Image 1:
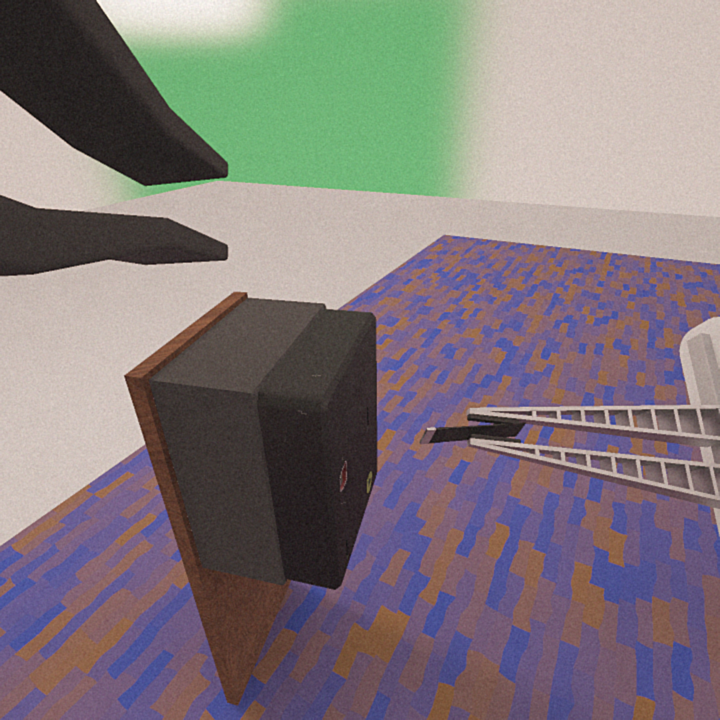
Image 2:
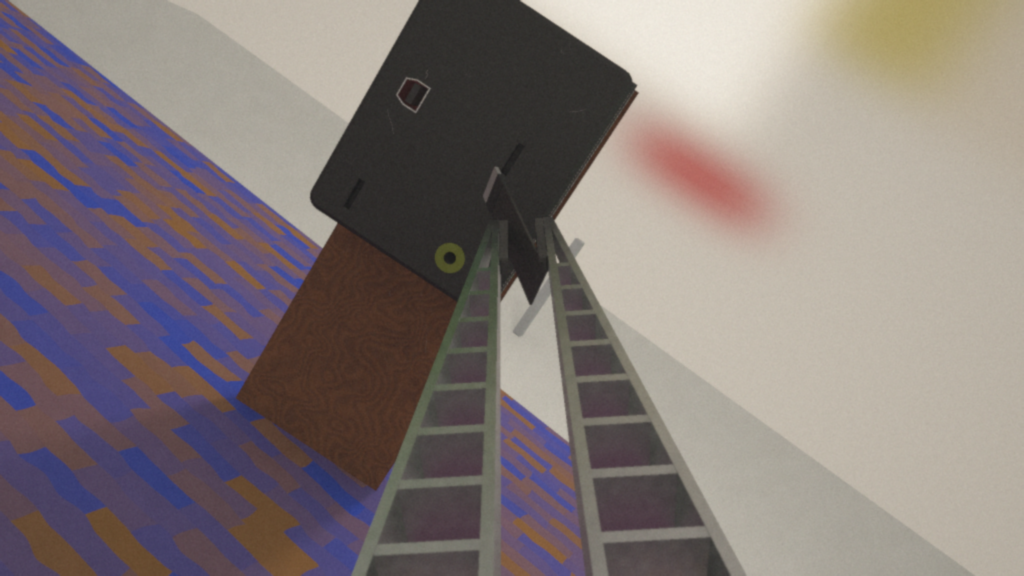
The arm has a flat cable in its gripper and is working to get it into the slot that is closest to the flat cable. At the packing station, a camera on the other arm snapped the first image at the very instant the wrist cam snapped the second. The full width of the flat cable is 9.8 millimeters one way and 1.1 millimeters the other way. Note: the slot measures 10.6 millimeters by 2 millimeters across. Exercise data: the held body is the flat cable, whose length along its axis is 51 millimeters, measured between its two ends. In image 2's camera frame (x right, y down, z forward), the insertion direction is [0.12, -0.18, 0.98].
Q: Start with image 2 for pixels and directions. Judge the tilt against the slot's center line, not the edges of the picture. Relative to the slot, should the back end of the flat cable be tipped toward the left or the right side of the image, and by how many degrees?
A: Toward the left side, 20 degrees
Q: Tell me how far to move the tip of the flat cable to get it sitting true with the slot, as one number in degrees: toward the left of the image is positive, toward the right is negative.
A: -20°
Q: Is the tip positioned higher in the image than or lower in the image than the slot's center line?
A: lower
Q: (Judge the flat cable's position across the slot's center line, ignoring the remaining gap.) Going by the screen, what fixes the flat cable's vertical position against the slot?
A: Bring it higher
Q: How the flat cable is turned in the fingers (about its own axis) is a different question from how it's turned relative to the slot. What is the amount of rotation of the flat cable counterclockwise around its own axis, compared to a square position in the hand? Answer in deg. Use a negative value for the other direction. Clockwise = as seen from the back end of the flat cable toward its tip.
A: -25
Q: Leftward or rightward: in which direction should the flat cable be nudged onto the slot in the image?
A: Rightward
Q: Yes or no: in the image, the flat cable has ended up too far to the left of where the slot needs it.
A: Yes
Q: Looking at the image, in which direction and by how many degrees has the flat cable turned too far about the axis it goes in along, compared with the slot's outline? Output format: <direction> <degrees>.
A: counterclockwise 13
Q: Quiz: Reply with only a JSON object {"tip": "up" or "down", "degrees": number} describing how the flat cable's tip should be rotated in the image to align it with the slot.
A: {"tip": "down", "degrees": 27}
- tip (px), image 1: (423, 436)
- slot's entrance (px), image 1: (367, 416)
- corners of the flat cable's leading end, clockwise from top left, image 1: (426, 427), (427, 430), (420, 444), (419, 442)
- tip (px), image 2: (490, 181)
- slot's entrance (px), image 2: (512, 159)
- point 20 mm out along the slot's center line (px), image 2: (503, 159)
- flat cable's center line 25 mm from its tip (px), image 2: (511, 228)
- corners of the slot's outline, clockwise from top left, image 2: (518, 143), (523, 146), (505, 175), (500, 172)
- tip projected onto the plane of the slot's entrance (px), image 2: (501, 179)
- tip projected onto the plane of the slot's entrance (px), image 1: (368, 428)
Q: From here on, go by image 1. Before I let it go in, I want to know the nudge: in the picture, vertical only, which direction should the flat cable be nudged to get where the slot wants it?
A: Up
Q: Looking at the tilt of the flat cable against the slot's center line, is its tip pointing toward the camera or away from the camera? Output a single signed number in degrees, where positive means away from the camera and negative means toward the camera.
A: -33
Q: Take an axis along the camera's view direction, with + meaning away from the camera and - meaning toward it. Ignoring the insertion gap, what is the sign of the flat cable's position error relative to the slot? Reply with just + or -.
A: +
